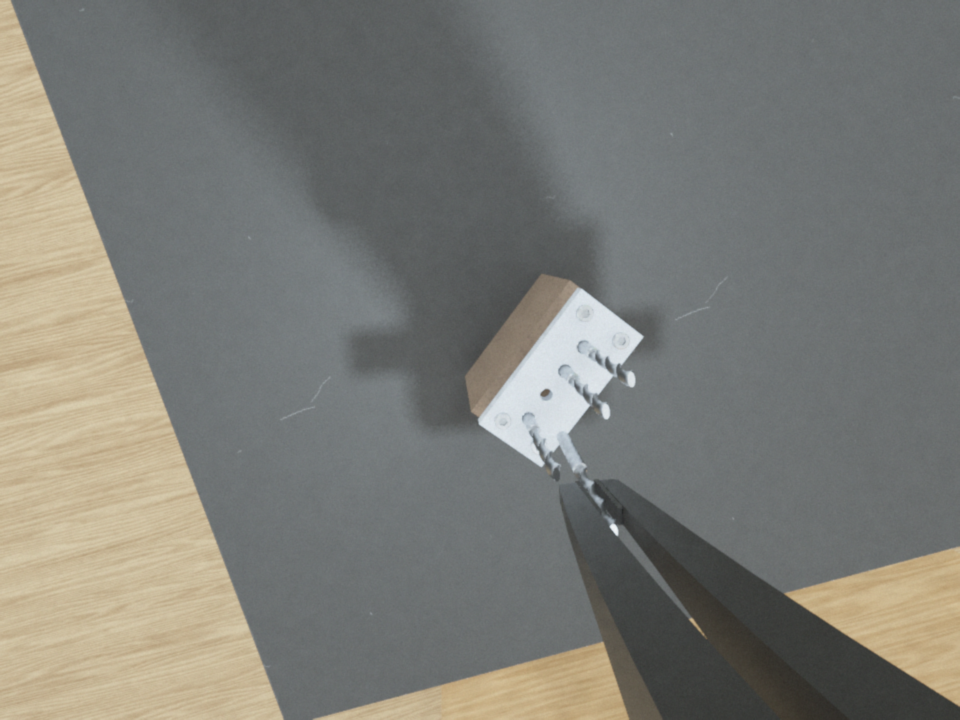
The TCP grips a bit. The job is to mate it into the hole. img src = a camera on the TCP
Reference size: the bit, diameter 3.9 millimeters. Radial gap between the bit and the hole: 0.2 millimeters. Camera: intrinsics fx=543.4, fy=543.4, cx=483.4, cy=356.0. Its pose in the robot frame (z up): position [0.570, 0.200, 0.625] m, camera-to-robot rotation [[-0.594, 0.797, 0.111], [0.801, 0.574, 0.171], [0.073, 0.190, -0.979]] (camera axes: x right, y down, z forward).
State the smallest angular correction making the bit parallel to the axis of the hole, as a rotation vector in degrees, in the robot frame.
[-2, -1, 0]
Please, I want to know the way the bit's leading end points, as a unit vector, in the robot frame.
[-0.02, 0.03, -1.00]
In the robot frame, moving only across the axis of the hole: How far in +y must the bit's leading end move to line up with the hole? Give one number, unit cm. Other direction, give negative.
-0.99
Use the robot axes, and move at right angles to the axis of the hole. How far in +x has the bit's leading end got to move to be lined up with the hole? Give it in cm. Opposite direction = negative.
-0.70
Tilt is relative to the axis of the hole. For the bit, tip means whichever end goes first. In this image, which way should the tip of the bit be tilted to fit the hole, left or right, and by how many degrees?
Left, 2 degrees
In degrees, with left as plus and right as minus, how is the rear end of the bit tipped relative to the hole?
+2°
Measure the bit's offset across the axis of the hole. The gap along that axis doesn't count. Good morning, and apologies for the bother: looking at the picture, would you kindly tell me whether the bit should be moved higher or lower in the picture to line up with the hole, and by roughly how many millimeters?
Higher, by 11.5 mm
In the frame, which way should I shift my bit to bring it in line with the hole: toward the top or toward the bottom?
top
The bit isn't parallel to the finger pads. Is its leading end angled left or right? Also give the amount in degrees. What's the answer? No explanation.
right, 2°
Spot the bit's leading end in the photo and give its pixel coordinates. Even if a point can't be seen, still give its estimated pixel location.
(562, 436)
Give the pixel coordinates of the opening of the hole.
(546, 395)
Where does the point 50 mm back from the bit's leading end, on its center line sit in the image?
(600, 508)
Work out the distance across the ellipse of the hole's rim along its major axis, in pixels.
13 px
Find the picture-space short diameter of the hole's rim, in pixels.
12 px
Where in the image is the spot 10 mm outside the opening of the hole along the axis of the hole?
(552, 403)
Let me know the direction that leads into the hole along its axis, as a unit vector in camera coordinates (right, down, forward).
[-0.07, -0.19, 0.98]
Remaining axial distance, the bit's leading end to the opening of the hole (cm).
0.82 cm
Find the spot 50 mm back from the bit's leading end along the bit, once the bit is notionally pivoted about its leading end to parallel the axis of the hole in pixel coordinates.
(609, 509)
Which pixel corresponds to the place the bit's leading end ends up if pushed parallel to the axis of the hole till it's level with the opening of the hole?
(557, 428)
